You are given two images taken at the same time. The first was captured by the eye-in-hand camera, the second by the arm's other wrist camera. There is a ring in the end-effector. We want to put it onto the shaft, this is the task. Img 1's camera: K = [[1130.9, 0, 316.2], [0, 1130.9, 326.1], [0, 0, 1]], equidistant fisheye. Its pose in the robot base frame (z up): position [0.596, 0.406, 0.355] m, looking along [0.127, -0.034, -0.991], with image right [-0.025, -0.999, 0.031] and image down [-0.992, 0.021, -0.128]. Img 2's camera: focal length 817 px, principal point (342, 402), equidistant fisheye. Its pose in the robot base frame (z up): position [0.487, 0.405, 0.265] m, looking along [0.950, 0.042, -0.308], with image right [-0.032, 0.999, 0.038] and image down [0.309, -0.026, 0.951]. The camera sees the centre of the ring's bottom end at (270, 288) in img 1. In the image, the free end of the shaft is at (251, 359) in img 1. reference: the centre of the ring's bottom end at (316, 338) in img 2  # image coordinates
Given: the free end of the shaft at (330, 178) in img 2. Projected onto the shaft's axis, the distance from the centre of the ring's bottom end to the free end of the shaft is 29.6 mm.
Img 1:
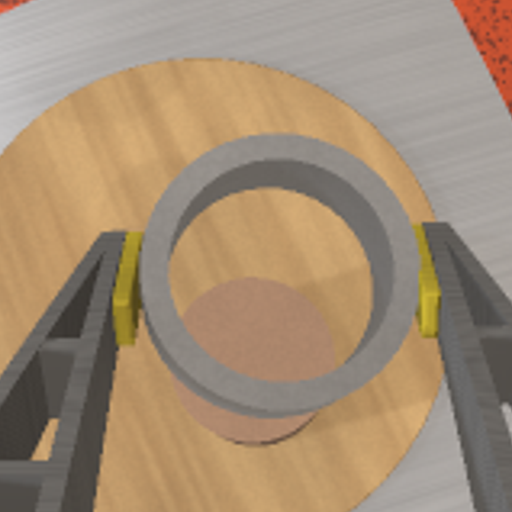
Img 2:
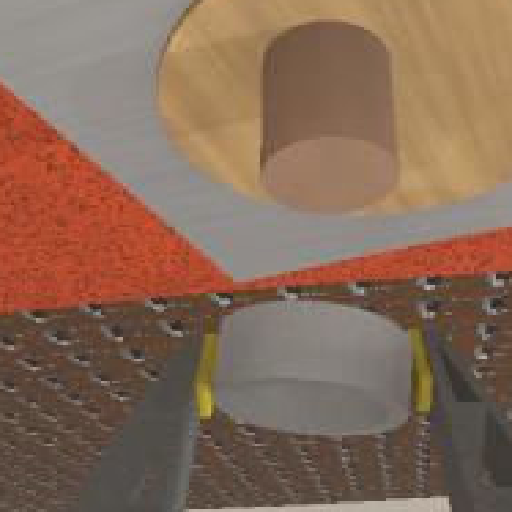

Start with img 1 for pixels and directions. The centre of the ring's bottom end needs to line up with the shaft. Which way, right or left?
left
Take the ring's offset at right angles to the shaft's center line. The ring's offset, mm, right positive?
3.2 mm
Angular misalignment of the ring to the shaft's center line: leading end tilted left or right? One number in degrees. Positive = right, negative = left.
-7
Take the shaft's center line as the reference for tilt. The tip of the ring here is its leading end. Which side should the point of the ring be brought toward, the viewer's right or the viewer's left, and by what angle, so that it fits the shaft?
The viewer's right, 7°
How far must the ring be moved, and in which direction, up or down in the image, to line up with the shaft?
6.3 mm down
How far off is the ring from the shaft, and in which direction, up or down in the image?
6.3 mm up
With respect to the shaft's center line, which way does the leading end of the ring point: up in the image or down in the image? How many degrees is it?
down, 2 degrees
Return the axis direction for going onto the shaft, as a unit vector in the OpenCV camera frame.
[-0.03, 0.13, 0.99]
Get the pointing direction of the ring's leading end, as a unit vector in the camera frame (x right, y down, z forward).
[-0.15, 0.15, 0.98]
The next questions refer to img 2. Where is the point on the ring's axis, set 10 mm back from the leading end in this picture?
(311, 393)
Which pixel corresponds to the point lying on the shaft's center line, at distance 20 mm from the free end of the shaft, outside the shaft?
(334, 273)
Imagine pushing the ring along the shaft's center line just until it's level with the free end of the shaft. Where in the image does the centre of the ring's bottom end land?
(312, 196)
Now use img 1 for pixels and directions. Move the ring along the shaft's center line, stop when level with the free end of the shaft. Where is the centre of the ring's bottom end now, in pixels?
(272, 319)
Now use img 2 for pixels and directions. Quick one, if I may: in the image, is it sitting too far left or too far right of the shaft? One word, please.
left
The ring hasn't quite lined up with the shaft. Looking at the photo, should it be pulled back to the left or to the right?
It should be pulled back to the right.
